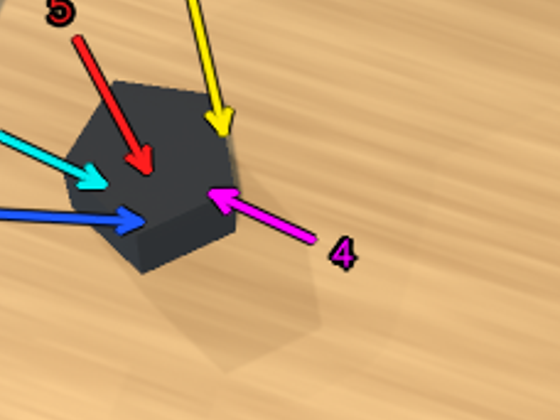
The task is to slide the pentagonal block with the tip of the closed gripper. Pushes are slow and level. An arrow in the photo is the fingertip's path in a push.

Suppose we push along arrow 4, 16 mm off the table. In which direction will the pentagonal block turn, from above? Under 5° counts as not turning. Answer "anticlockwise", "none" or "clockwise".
none
